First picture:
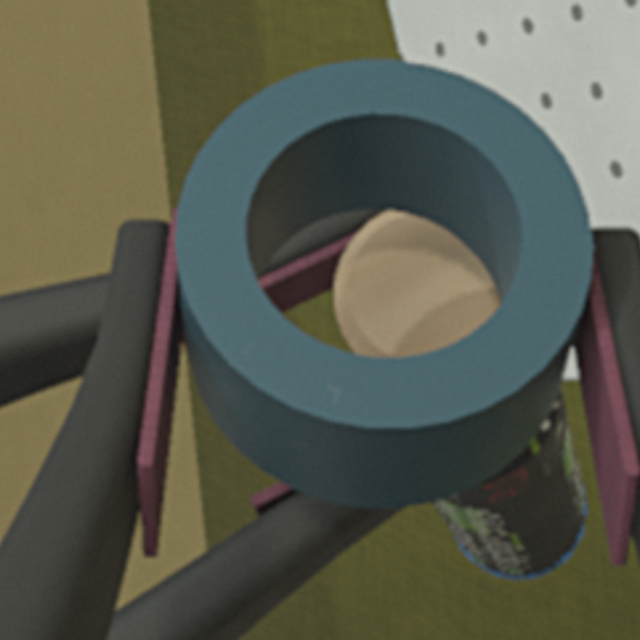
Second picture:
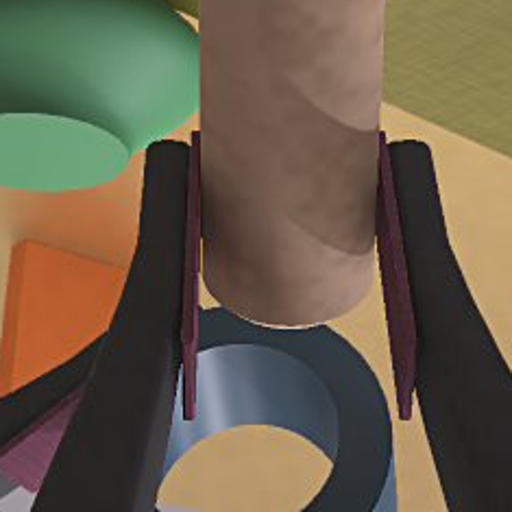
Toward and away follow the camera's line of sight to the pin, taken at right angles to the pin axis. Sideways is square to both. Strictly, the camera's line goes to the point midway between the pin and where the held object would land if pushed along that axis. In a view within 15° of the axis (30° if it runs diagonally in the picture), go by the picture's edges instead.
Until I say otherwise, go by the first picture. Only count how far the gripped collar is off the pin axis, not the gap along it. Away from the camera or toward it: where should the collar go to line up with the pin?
Away from it
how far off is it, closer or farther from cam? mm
closer, 6.7 mm
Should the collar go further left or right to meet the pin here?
right
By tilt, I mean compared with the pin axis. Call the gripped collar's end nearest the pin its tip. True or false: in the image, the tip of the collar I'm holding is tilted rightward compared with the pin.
False
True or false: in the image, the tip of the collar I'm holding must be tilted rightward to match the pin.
True
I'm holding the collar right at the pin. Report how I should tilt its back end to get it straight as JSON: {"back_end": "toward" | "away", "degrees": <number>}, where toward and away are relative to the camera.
{"back_end": "toward", "degrees": 7}
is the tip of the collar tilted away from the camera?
no
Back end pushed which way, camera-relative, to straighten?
Toward the camera.
